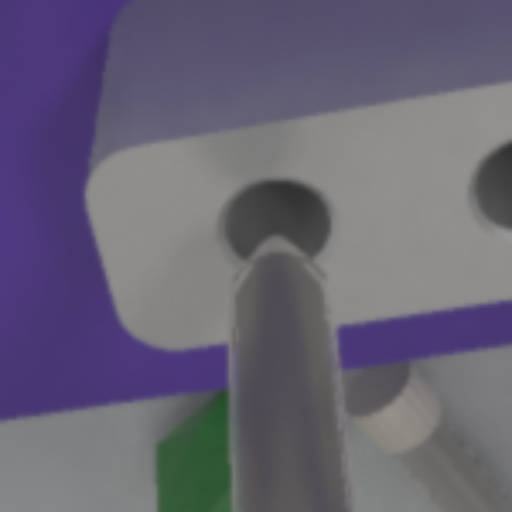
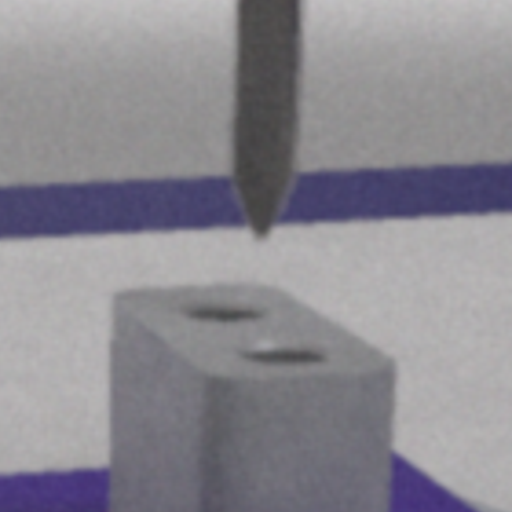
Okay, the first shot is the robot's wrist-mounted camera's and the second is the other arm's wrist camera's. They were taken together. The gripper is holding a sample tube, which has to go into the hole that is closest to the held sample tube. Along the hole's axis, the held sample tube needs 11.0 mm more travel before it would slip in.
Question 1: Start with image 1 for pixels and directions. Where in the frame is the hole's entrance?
(278, 230)
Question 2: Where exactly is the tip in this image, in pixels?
(276, 245)
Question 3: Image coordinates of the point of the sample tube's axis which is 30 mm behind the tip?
(288, 428)
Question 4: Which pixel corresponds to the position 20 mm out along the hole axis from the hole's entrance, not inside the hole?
(281, 335)
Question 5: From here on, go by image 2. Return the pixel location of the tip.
(260, 238)
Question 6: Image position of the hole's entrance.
(224, 311)
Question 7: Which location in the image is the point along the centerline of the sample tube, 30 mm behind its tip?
(268, 31)
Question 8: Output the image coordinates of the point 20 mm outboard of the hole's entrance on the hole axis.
(228, 178)
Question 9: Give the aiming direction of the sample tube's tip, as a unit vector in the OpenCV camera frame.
[0.01, 0.94, 0.35]
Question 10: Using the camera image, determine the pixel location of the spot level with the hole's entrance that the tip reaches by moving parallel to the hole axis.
(258, 310)
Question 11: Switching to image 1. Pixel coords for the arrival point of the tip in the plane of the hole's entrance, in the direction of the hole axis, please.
(274, 191)
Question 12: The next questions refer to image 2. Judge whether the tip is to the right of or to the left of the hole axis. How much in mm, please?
Right, 5.0 mm
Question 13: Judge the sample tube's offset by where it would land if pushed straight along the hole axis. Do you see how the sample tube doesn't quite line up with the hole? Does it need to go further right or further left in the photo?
It needs to go further left.
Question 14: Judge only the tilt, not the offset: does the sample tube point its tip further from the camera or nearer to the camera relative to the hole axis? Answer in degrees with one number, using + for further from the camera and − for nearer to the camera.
1
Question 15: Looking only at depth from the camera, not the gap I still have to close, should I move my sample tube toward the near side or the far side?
Toward the near side.
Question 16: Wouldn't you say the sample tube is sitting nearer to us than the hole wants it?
No
